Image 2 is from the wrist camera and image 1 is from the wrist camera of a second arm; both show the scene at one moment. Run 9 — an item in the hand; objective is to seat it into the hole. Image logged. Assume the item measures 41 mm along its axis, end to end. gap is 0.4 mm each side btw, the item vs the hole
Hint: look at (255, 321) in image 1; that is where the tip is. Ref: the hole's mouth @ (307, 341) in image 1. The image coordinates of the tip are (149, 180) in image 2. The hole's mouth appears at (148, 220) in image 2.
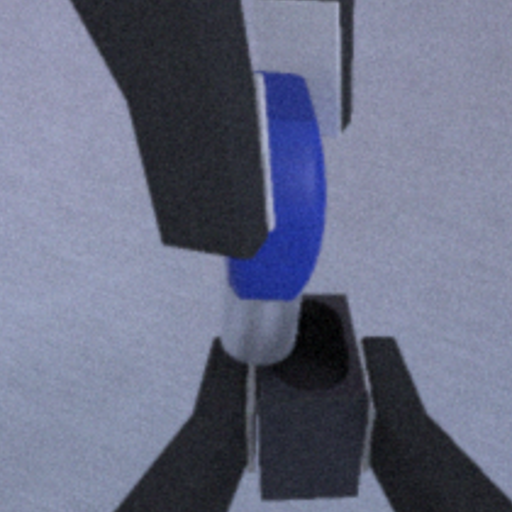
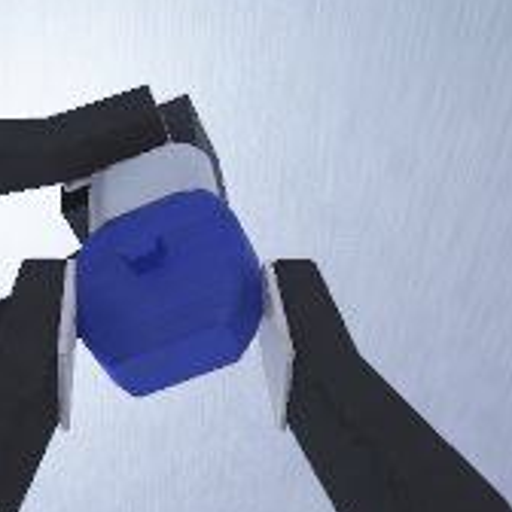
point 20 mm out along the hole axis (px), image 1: (313, 241)
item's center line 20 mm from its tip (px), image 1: (266, 221)
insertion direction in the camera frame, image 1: [-0.03, 0.82, 0.58]
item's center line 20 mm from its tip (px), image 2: (162, 260)
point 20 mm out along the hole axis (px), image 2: (155, 294)
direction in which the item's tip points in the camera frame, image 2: [-0.09, -0.59, 0.80]
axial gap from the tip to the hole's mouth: 1.3 mm
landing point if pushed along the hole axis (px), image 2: (149, 176)
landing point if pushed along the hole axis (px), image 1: (255, 327)
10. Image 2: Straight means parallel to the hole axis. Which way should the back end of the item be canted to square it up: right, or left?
It should be canted left.
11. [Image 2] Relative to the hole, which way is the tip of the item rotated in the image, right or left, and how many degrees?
Left, 2 degrees
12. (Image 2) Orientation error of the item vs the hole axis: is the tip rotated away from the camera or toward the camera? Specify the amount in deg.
5° toward
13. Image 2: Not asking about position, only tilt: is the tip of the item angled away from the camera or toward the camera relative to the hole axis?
toward
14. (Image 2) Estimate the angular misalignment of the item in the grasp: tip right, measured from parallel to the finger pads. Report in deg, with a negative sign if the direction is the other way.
-4
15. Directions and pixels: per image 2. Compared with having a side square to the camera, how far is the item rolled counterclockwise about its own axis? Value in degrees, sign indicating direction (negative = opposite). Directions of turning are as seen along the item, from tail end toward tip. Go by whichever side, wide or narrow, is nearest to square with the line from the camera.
+17
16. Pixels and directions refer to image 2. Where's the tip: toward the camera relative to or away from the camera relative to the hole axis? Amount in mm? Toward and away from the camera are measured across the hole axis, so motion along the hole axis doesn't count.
9.5 mm toward
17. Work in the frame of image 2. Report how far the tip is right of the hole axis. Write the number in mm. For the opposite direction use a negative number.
+0.9
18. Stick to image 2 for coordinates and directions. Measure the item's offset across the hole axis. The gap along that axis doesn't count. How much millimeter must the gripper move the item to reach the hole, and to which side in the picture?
0.9 mm to the left
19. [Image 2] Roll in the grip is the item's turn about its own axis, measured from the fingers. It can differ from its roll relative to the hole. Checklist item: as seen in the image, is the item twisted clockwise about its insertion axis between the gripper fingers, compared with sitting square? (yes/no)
No
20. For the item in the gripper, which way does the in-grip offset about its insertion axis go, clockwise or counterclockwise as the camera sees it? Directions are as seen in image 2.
counterclockwise
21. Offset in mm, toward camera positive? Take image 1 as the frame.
-3.2 mm
